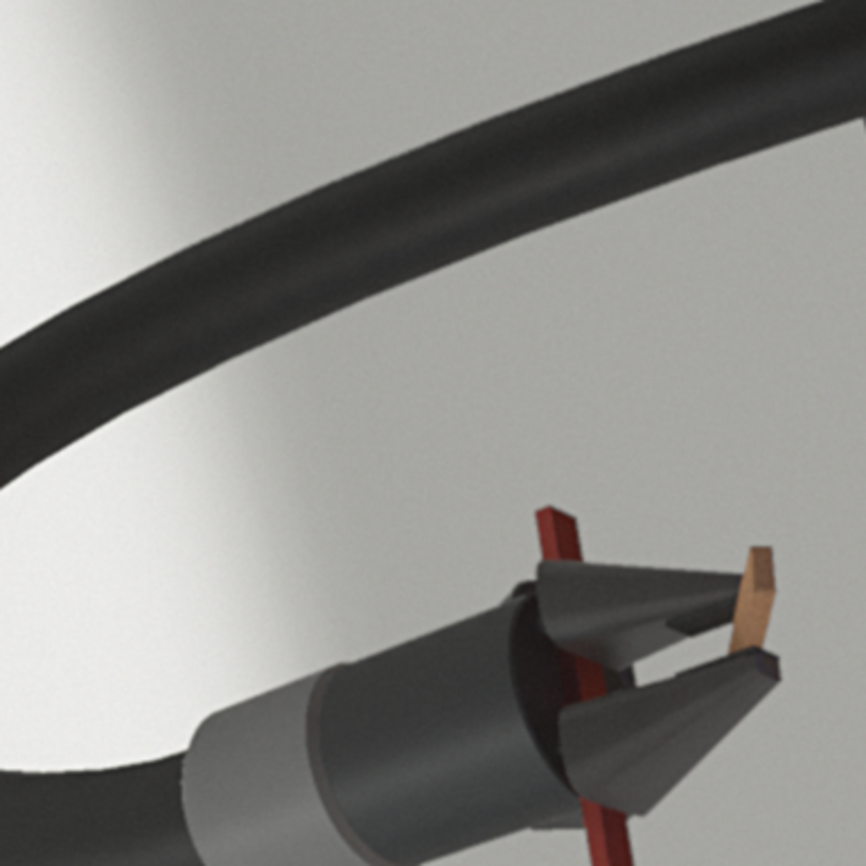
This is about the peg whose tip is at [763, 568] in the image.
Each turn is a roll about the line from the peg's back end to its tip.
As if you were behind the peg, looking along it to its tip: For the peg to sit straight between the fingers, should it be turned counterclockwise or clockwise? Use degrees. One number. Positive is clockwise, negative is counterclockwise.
6
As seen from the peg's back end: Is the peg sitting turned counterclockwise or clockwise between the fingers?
Counterclockwise
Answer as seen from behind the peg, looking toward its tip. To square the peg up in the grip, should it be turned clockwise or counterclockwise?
Clockwise
